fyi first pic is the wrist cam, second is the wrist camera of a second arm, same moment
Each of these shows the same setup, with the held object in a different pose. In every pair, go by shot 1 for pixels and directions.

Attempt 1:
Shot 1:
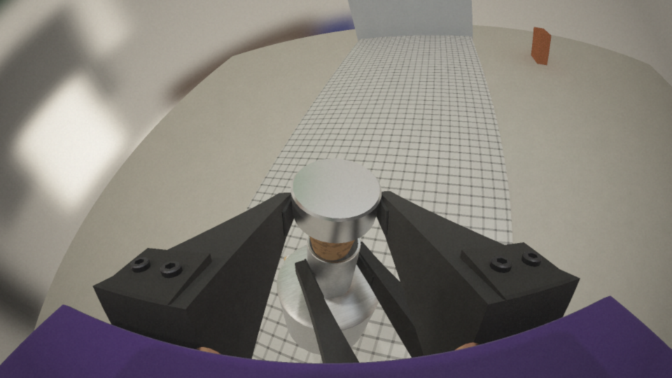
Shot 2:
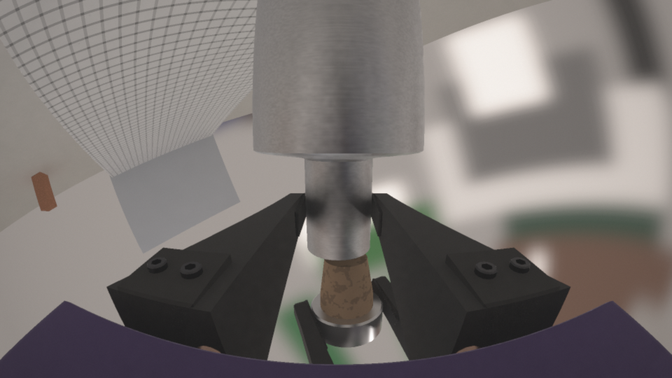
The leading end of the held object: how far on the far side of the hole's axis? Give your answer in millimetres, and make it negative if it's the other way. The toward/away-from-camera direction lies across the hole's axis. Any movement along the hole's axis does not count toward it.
-6

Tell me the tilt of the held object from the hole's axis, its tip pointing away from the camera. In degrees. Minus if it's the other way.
2.8

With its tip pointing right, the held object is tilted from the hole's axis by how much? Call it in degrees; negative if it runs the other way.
0.3

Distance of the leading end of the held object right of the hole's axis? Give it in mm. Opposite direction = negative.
-1

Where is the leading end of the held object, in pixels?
[331, 243]

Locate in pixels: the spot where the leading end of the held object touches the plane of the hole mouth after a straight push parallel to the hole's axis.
[331, 248]

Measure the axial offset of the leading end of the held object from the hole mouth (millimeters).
4 mm

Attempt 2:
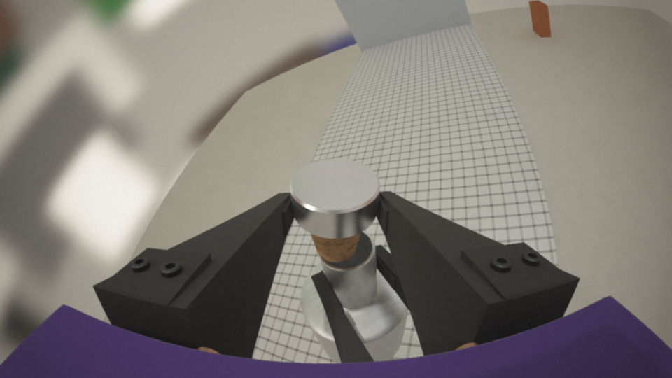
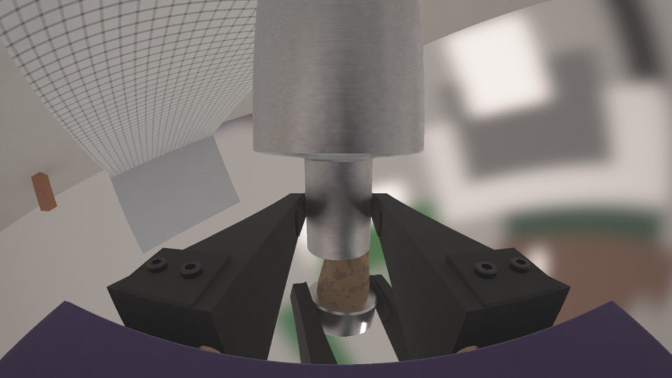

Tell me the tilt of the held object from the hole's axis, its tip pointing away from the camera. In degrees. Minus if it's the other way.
2.3

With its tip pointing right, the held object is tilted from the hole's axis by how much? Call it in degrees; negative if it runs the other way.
-7.4

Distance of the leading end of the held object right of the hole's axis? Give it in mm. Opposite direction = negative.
-6

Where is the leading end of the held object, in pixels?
[335, 246]

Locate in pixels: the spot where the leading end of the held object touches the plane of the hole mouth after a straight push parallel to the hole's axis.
[336, 248]

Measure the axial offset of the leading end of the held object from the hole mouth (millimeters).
2 mm

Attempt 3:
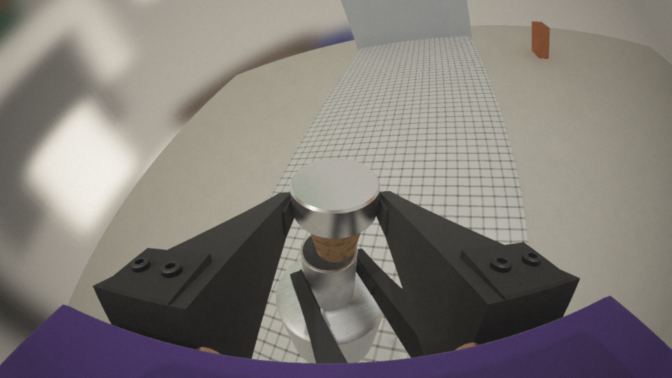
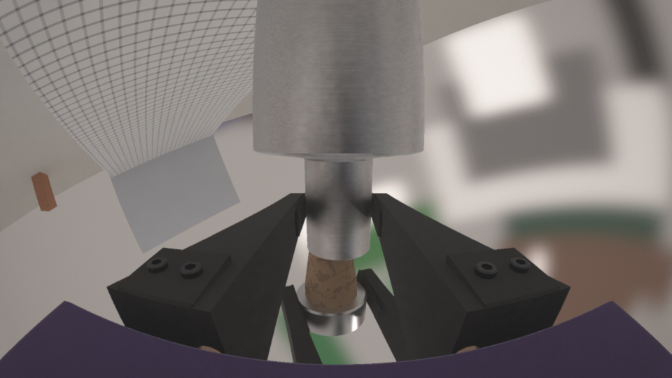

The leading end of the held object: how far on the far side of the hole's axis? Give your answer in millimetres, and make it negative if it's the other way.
1

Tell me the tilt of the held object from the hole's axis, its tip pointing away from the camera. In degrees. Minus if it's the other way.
0.0

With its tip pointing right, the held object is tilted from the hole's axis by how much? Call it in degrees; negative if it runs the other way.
0.0

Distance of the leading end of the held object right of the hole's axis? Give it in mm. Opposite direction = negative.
4

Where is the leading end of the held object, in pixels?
[335, 246]

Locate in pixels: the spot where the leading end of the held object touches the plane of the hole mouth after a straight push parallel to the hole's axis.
[335, 246]

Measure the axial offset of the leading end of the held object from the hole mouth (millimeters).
0 mm

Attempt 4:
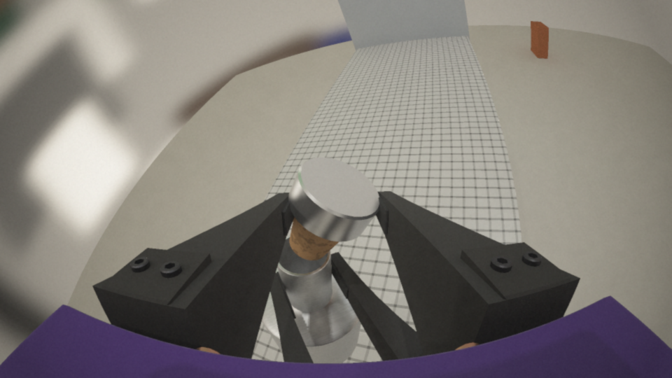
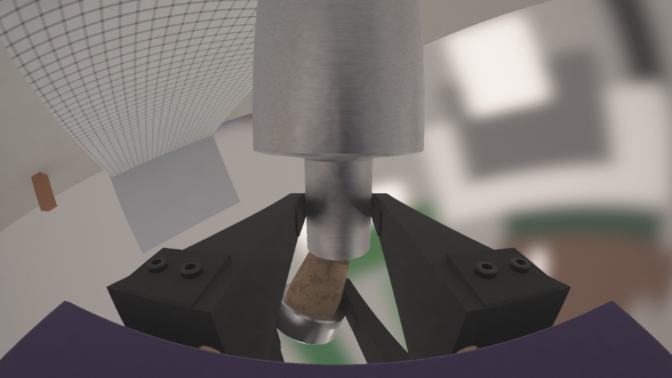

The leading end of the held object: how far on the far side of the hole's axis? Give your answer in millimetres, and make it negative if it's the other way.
1

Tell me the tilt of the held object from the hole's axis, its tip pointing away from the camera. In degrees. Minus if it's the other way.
5.6

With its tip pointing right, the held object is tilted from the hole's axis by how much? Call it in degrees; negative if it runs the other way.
-23.2

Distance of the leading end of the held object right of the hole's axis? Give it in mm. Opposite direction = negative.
4

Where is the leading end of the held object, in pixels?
[308, 243]

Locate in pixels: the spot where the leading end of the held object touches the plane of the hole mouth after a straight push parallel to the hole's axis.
[309, 249]

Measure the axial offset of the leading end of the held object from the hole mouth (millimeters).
5 mm
